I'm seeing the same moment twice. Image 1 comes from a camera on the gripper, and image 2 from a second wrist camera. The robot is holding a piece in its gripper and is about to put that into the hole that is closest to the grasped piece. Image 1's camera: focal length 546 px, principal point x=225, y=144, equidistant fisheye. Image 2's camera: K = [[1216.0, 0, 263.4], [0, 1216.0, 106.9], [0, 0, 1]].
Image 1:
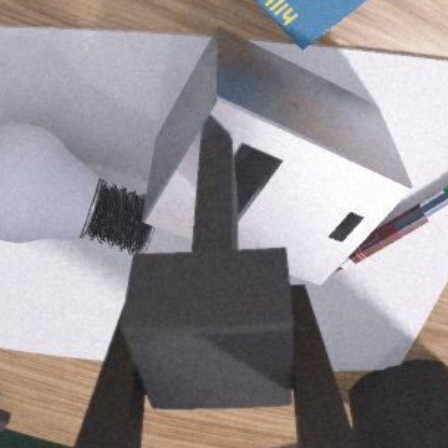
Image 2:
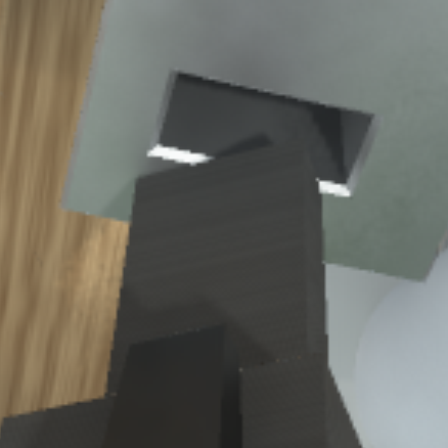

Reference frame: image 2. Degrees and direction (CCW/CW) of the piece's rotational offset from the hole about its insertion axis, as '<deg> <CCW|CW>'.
32.5 CCW
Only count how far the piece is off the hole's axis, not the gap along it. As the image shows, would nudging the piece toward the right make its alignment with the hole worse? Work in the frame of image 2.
No
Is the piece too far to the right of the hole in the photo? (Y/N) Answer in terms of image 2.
N
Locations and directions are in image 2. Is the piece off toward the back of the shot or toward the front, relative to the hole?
Toward the back
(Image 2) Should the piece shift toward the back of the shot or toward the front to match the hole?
Toward the front
